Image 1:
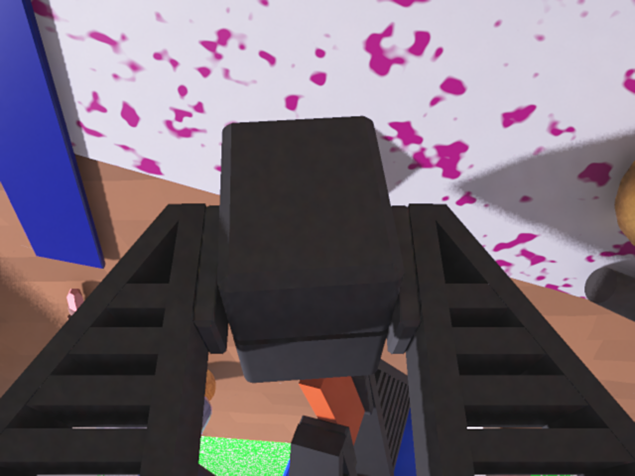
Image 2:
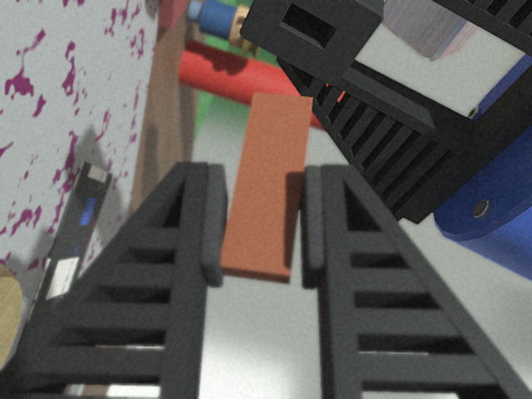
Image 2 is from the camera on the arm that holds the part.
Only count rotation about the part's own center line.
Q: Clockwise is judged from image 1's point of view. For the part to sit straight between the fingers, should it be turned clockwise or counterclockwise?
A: counterclockwise

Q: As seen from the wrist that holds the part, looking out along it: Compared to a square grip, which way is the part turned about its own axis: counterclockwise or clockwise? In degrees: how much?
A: counterclockwise, 2.7°

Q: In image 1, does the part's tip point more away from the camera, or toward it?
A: toward

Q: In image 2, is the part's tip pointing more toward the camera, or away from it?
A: away
